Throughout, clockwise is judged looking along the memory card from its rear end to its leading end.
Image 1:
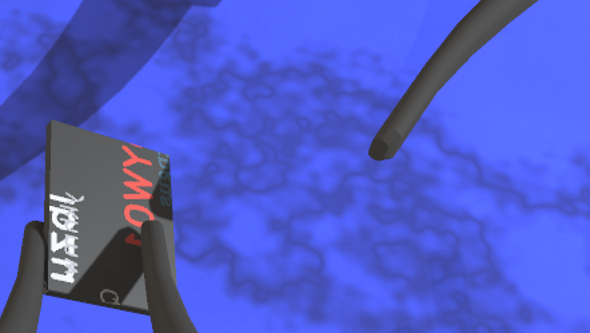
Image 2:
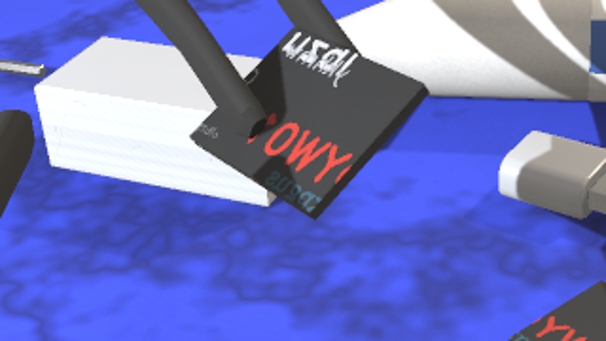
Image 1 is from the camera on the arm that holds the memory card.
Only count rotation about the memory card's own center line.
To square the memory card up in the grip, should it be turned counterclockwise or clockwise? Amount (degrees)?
counterclockwise, 28°
